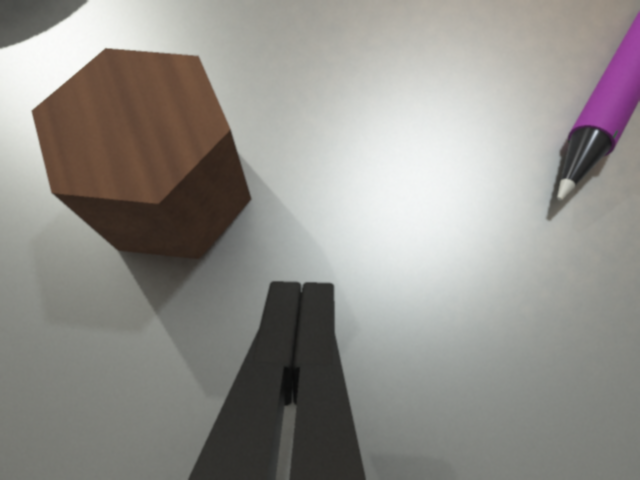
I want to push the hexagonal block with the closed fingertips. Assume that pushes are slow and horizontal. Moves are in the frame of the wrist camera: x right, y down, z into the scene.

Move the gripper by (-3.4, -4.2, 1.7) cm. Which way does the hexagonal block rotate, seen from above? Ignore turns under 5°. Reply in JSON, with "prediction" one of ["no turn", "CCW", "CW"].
{"prediction": "CCW"}
